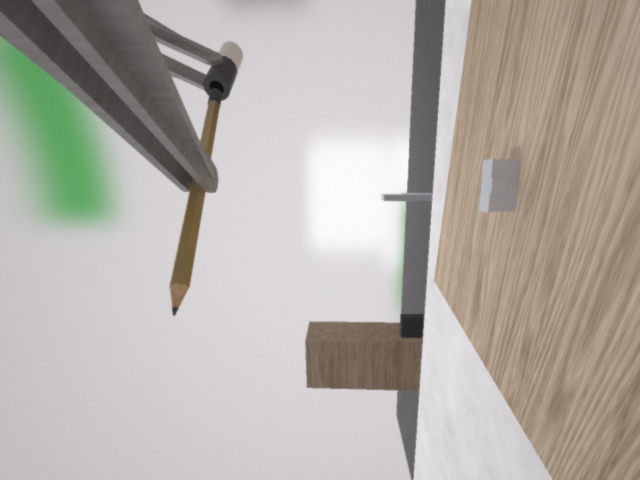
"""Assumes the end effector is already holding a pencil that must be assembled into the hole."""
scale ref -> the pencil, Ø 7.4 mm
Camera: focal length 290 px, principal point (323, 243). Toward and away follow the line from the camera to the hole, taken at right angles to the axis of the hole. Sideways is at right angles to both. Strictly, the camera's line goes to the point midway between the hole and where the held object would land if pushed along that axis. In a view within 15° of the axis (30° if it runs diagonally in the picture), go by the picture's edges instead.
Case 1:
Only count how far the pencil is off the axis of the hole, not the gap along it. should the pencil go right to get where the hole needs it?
no
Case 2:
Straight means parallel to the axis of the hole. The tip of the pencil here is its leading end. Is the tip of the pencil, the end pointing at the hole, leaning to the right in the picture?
No
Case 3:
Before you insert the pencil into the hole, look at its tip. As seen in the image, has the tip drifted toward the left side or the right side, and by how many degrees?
The left side, 6 degrees
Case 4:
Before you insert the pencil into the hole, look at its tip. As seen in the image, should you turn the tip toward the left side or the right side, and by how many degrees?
The right side, 6 degrees
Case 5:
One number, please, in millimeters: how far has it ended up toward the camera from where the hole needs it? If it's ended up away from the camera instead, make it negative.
+7.5 mm
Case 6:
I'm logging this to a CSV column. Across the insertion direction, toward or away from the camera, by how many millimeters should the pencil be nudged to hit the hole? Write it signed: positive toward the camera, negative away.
-7.5
